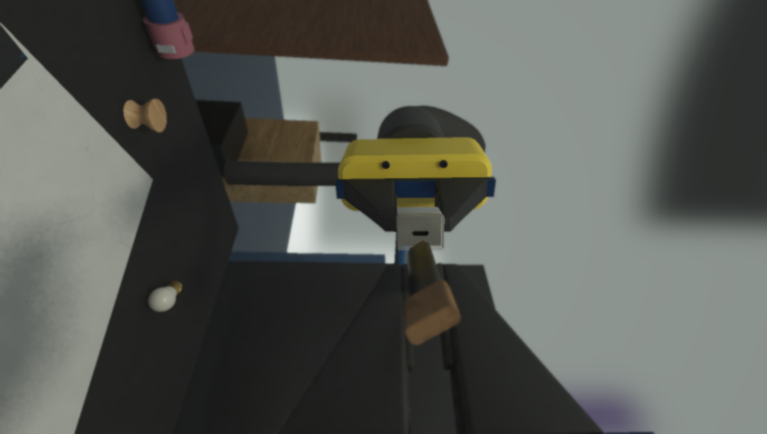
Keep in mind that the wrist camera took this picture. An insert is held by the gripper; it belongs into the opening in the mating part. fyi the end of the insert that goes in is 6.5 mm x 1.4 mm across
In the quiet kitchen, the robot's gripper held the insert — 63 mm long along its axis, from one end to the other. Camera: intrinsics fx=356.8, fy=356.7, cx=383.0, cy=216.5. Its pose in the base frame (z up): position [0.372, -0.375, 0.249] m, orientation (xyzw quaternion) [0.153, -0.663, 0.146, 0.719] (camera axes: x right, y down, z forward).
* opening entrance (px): [420, 233]
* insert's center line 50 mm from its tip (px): [427, 299]
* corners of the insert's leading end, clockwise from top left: [408, 248], [423, 239], [425, 242], [410, 251]
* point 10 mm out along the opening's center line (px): [421, 238]
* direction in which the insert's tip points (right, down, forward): [0.04, -0.18, 0.98]
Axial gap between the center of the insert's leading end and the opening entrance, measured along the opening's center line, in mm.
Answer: Hard to tell when looking along the axis: about 20 to 37 mm. A side view would help.
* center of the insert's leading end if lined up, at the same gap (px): [424, 247]
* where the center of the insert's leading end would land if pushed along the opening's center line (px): [414, 231]
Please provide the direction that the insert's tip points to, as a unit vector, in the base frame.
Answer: [-0.82, -0.57, 0.11]
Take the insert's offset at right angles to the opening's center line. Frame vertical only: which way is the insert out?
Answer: Toward the top
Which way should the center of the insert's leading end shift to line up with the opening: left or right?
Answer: right
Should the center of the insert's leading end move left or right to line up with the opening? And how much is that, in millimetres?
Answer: right, 3 mm
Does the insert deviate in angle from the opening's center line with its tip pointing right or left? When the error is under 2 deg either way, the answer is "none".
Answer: none
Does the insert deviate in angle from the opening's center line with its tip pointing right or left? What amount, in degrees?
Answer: 0 deg
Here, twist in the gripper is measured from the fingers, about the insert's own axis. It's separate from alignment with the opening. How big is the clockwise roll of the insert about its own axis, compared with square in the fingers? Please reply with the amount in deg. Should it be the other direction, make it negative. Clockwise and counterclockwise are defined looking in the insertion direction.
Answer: -31
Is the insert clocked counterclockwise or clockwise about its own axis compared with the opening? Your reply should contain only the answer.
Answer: counterclockwise
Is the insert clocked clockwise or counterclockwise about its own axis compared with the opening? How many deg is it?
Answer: counterclockwise, 31 deg
